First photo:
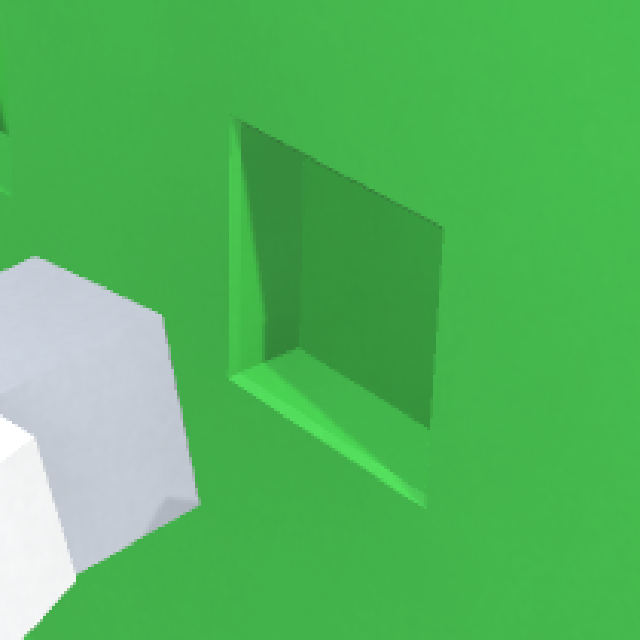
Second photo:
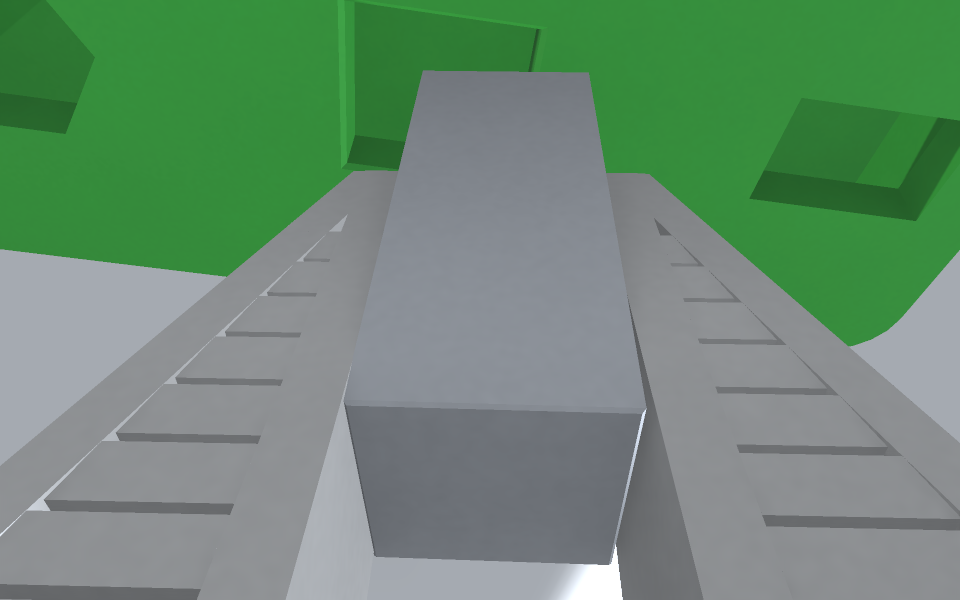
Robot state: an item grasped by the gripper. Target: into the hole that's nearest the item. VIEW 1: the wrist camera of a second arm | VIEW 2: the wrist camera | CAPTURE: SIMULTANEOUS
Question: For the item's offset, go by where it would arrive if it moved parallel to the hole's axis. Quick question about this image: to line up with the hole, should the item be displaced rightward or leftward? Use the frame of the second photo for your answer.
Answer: It should be displaced leftward.
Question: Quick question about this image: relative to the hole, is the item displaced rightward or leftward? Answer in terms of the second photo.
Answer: It's displaced rightward.
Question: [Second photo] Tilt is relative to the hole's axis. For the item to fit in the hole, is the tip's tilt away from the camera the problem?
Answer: Yes
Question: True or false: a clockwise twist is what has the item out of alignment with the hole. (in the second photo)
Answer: False
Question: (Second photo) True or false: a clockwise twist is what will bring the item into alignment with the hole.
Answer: True
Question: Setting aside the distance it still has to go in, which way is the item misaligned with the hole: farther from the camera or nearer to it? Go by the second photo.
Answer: Nearer
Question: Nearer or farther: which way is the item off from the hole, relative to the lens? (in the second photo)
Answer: Nearer
